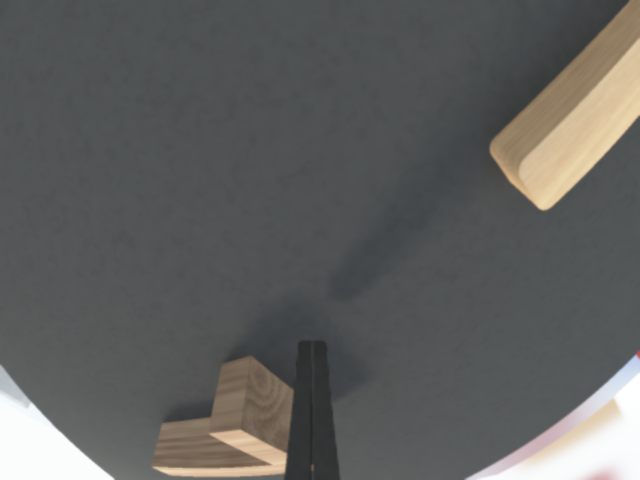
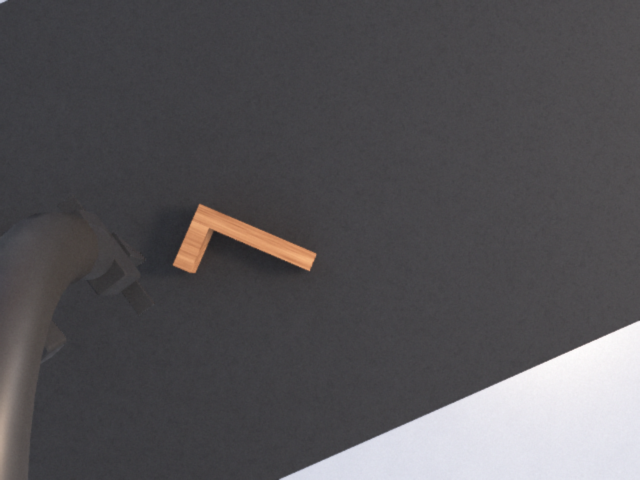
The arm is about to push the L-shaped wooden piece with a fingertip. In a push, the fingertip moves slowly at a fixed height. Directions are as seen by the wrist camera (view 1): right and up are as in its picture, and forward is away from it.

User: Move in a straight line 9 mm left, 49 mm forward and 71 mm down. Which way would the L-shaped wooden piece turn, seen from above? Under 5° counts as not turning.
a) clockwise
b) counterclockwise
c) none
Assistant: a

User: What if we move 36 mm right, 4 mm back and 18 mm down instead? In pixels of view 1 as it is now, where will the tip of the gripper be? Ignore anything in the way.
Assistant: [414, 394]
